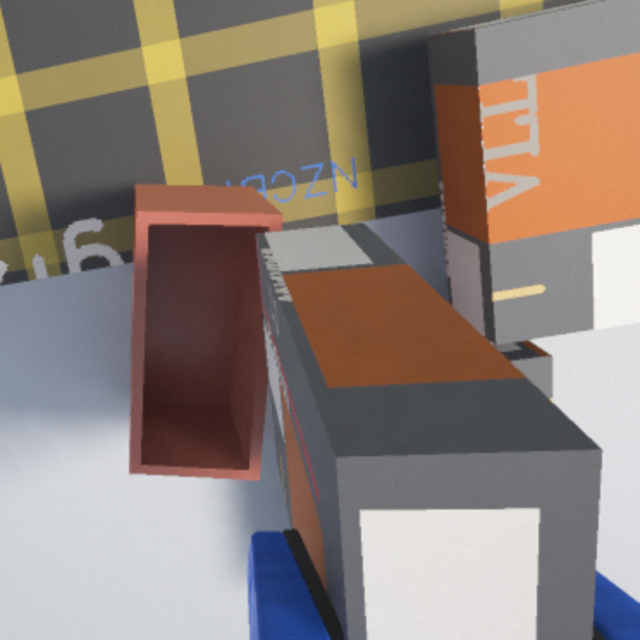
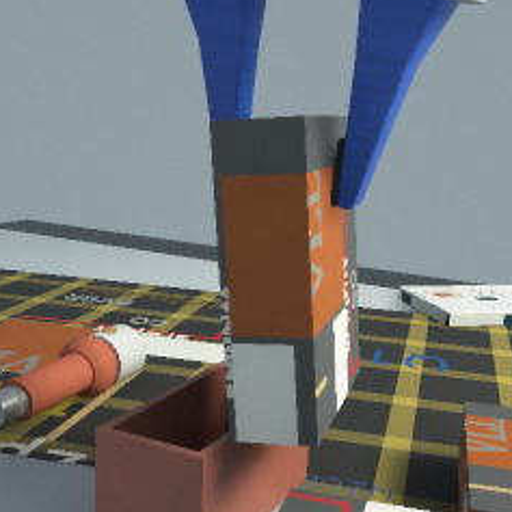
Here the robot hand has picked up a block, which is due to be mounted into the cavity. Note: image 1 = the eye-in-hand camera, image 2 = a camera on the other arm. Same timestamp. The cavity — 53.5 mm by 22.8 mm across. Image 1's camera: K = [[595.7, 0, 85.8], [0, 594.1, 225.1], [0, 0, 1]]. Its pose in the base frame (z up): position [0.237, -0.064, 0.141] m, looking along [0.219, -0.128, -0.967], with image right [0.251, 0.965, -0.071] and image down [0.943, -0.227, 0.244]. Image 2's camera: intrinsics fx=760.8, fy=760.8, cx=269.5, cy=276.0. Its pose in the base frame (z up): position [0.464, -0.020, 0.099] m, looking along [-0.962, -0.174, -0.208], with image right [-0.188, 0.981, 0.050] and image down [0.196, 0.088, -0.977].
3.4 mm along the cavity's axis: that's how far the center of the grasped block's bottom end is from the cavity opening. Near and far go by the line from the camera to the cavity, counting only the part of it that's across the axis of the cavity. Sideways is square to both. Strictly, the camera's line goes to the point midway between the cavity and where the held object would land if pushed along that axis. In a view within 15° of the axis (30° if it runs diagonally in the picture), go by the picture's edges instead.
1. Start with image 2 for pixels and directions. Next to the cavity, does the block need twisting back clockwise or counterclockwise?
clockwise

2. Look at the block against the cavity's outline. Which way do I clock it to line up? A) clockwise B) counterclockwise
A

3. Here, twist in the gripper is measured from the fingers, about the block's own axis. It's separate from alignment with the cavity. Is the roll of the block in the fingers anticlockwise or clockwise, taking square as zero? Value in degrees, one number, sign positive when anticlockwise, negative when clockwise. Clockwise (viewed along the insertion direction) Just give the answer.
9

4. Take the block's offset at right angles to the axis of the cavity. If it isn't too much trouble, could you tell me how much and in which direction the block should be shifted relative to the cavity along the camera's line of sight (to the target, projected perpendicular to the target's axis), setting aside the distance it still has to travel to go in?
6.7 mm away from the camera

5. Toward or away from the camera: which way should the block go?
Away from the camera

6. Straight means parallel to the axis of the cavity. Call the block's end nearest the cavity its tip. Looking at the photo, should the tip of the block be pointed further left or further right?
It should be pointed further left.
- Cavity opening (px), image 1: [201, 352]
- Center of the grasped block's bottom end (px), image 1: [317, 351]
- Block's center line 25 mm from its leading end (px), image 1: [350, 426]
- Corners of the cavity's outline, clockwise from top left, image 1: [148, 223], [269, 226], [248, 470], [140, 465]
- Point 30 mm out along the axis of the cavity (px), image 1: [223, 440]
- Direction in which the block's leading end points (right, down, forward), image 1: [0.17, -0.26, 0.95]
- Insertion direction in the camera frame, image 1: [0.07, -0.24, 0.97]
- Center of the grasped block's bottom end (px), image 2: [302, 401]
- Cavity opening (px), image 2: [215, 400]
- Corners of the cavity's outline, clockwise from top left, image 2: [110, 428], [227, 363], [301, 378], [199, 452]
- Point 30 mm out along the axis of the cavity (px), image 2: [220, 281]
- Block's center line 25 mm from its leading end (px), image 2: [297, 298]
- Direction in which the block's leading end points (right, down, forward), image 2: [0.05, 0.98, 0.19]
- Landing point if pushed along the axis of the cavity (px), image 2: [301, 415]
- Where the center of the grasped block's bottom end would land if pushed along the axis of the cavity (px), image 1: [312, 343]
